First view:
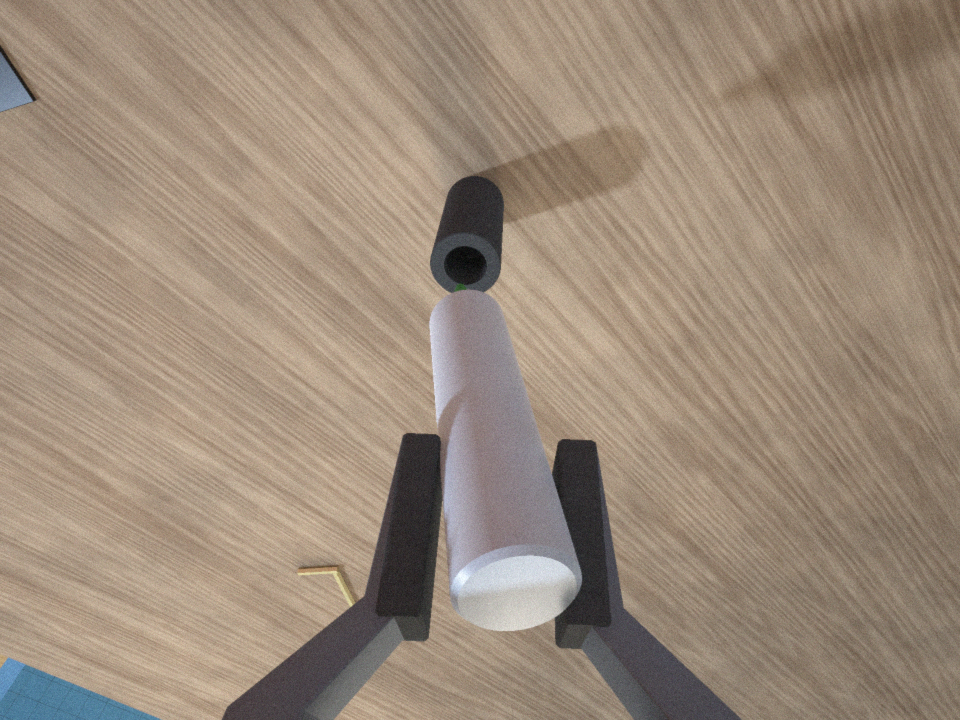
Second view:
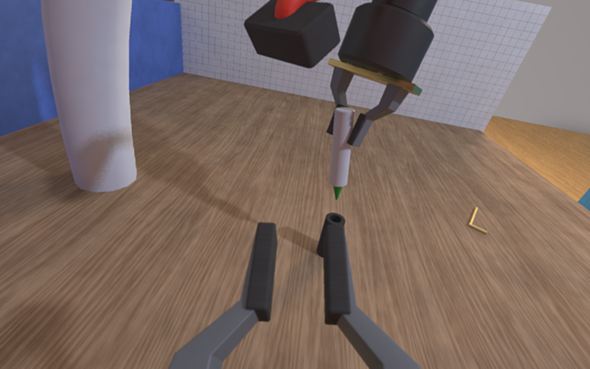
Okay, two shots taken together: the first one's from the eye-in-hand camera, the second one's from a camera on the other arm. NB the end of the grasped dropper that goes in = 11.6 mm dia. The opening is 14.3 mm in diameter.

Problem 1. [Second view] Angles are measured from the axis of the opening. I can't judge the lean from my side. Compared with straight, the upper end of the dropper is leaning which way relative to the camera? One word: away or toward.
away
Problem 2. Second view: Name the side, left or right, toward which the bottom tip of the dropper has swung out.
right
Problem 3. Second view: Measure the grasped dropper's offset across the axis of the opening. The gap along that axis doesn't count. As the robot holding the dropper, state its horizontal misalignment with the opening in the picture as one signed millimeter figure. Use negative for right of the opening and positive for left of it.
+5.3 mm
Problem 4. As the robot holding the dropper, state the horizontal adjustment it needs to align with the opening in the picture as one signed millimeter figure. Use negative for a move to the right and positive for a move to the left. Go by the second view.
-5.3 mm
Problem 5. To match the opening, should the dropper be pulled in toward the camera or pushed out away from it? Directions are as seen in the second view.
Pushed out
